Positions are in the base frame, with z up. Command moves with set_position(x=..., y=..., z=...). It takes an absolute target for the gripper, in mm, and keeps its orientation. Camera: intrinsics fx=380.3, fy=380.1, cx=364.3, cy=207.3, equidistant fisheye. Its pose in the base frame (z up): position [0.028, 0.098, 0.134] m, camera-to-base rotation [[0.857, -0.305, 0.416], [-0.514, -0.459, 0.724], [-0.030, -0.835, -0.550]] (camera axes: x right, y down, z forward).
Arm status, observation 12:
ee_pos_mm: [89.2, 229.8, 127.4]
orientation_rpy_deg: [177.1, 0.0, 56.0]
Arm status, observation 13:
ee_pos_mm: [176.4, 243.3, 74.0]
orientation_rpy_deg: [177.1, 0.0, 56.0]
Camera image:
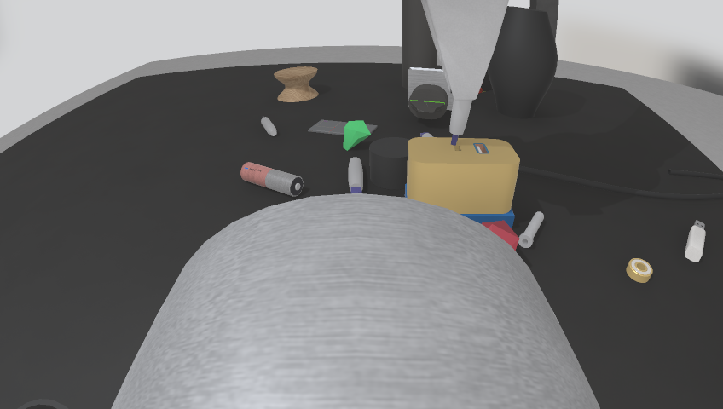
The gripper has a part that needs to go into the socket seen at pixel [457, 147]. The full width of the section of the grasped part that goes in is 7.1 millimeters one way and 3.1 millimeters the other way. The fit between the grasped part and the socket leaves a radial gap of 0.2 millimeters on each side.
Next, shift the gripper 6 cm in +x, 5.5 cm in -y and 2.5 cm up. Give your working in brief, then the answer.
Now at [176.4, 243.3, 74.0]
Move by [60.0, -55.0, 25.0]
x: 176.4 + 60.0 = 236.4
y: 243.3 - 55.0 = 188.3
z: 74.0 + 25.0 = 99.0
Answer: set_position(x=236.4, y=188.3, z=99.0)
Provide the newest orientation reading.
[177.1, 0.0, 56.0]
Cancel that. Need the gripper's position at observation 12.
[89.2, 229.8, 127.4]
